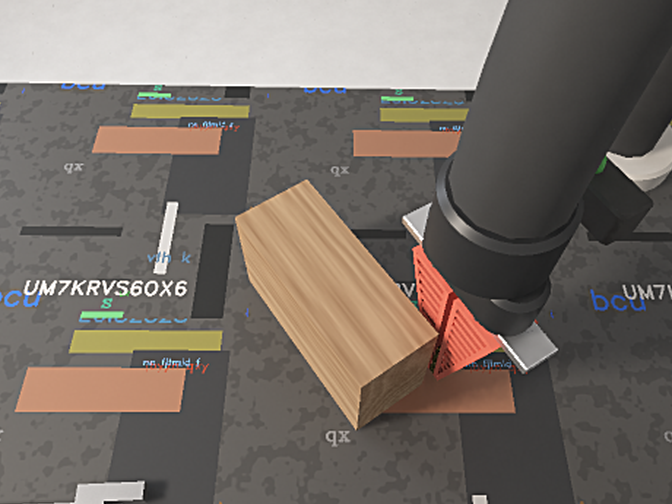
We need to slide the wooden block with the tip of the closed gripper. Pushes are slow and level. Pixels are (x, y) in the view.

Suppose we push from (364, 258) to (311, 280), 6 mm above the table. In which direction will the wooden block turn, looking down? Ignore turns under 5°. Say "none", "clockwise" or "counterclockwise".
counterclockwise
